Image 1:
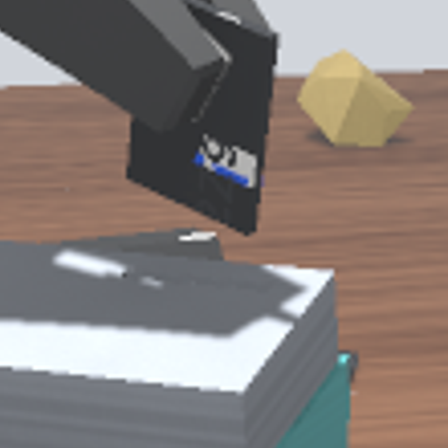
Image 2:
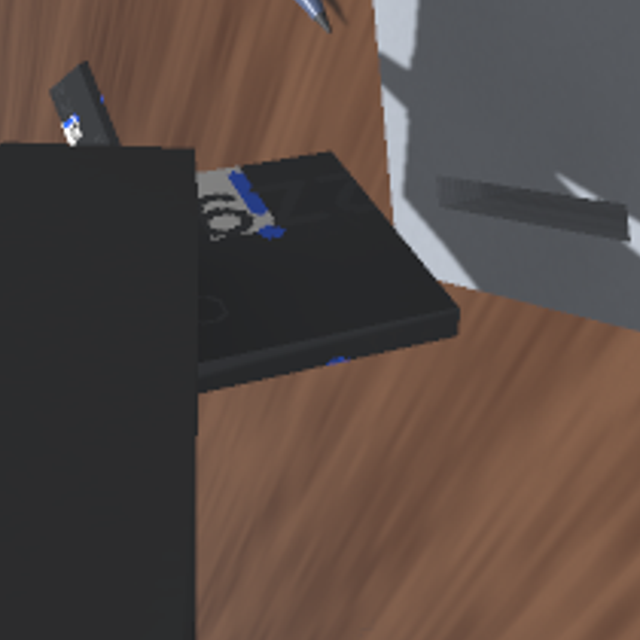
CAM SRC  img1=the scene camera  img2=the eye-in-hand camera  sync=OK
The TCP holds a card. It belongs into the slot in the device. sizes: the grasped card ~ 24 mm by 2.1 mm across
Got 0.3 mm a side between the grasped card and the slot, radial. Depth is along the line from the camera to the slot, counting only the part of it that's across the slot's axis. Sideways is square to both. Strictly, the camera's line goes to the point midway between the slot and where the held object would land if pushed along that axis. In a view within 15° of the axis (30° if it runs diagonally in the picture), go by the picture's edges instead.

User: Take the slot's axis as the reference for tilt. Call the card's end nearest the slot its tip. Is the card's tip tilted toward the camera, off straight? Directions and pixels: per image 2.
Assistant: Yes.
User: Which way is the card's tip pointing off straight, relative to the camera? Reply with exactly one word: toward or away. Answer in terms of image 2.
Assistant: toward
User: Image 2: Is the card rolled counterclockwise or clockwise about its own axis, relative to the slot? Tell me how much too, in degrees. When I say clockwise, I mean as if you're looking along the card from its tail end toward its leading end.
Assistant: Clockwise, 19°
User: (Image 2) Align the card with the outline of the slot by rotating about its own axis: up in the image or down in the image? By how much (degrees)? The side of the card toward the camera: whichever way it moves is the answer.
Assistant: Up, 19°
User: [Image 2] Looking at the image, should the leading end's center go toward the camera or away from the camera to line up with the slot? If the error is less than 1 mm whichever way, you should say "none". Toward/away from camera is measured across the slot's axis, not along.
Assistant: none
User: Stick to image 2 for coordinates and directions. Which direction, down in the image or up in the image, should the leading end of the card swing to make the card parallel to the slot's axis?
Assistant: Up
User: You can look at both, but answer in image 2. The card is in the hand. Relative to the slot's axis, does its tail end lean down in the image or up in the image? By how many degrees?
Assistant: Up, 2°
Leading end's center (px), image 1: (190, 206)
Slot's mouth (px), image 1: (196, 280)
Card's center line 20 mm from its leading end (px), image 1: (203, 83)
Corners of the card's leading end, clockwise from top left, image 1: (125, 179), (135, 175), (256, 233), (247, 237)
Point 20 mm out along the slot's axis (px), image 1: (186, 158)
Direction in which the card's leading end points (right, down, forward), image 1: [-0.10, 0.80, 0.59]
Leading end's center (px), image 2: (390, 234)
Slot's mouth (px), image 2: (524, 205)
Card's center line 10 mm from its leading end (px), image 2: (260, 259)
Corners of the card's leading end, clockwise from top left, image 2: (333, 150), (461, 306), (460, 335), (332, 174)
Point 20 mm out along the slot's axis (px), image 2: (299, 257)
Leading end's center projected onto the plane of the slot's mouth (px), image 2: (524, 203)
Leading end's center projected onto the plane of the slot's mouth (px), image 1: (196, 280)
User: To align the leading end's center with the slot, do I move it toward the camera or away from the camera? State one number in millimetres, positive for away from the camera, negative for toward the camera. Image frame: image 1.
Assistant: +0.1
